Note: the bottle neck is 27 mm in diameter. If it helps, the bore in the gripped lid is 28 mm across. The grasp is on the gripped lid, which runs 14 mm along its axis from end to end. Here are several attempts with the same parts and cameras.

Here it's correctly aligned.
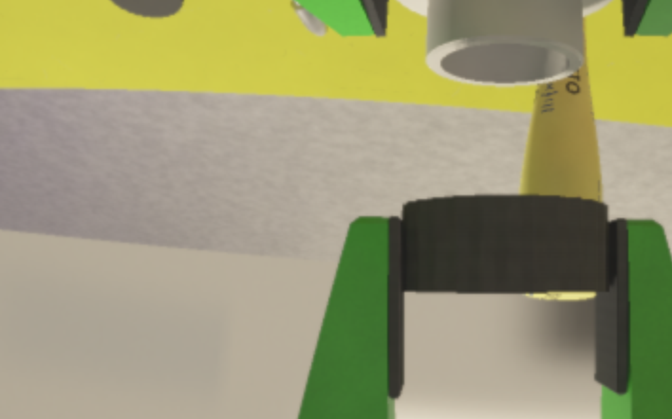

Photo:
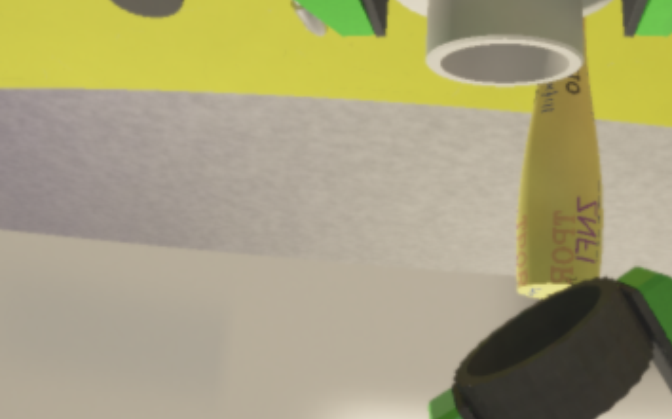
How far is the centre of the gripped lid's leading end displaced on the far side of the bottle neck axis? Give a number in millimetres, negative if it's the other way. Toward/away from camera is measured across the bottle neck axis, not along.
10

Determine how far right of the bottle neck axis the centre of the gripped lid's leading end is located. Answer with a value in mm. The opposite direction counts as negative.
5

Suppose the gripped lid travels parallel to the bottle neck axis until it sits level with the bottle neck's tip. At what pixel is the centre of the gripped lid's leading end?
[532, 81]

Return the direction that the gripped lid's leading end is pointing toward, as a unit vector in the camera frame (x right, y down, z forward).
[-0.53, -0.84, -0.11]

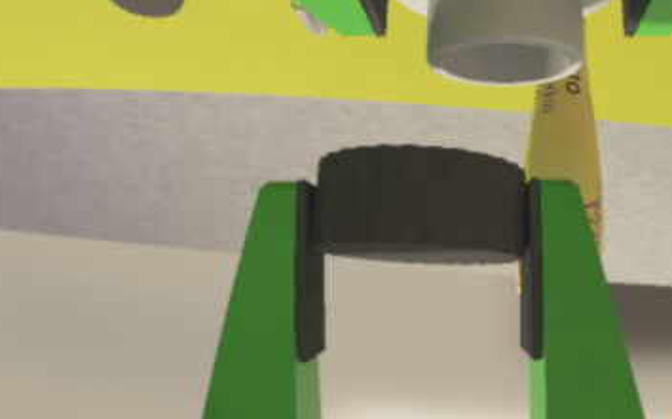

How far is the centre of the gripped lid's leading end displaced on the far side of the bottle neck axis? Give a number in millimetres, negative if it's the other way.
-2

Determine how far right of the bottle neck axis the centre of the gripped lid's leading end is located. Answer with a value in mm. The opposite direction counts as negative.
-14

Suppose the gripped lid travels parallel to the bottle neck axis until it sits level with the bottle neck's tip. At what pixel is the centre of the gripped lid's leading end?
[424, 61]

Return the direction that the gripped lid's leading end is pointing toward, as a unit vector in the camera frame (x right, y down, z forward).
[0.04, -0.99, 0.14]
